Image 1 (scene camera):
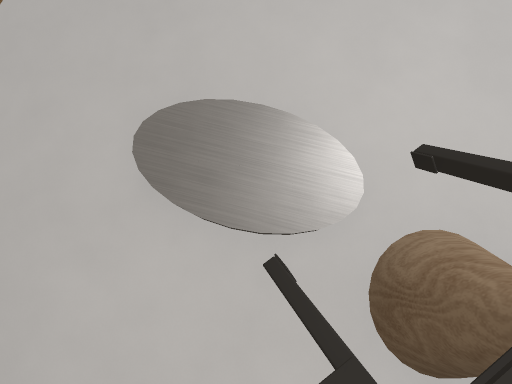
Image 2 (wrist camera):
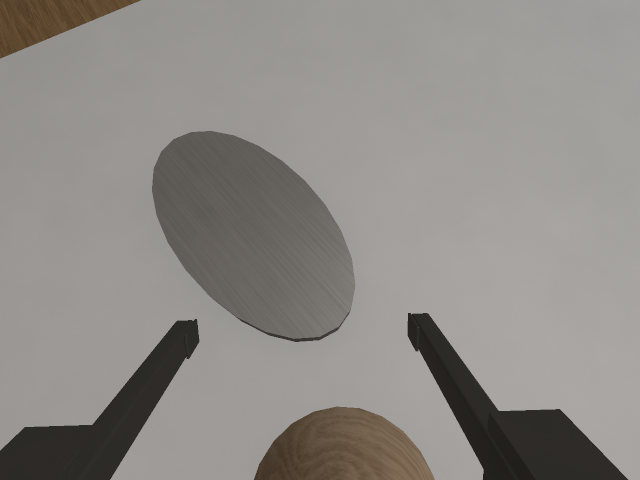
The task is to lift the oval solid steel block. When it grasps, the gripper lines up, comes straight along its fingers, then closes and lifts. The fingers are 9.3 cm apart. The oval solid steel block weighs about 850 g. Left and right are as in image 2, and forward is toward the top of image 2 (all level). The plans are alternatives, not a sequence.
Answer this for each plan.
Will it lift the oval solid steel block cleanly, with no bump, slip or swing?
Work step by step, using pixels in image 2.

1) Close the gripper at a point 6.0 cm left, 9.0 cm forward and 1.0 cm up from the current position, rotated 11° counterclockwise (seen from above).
Open fingertips: [94, 162] and [277, 128]
Their height above the table: 3.2 cm
Way in: clear.
Between the pads: nothing. They close 2.0 cm short of it.
Answer: No.

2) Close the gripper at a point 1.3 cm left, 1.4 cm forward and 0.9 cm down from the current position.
Open fingertips: [180, 303] and [373, 298]
Their height above the table: 1.3 cm
Way in: clear.
The fingers overlap it by 0.3 cm from their tips.
They meet a corner or a slope.
That's too steep for friction to hold.
Answer: No.

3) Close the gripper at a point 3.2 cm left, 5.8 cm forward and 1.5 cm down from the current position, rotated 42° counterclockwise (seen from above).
Open fingertips: [175, 279] and [309, 171]
Their height above the table: 0.7 cm
Way in: clear.
The fingers overlap it by 1.0 cm from their tips.
Width at the pads: 7.7 cm
Once gripped, the pads press on it head-on.
Weight: about 850 g
Center of mass: [250, 228]
The pads can hold that.
Answer: Yes.

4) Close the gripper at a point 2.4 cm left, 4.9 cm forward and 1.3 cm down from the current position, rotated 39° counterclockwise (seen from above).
Open fingertips: [184, 293] and [326, 187]
Their height above the table: 0.9 cm
Way in: clear.
The fingers overlap it by 0.8 cm from their tips.
Width at the pads: 7.7 cm
Once gripped, the pads press on it about 5° from head-on.
Weight: about 850 g
Center of mass: [250, 228]
The pads can hold that.
Answer: Yes.

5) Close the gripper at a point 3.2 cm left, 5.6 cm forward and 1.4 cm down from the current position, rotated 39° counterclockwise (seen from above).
Open fingertips: [172, 278] and [313, 176]
Their height above the table: 0.9 cm
Way in: clear.
The fingers overlap it by 0.9 cm from their tips.
Width at the pads: 7.7 cm
Once gripped, the pads press on it head-on.
Weight: about 850 g
Center of mass: [250, 228]
The pads can hold that.
Answer: Yes.
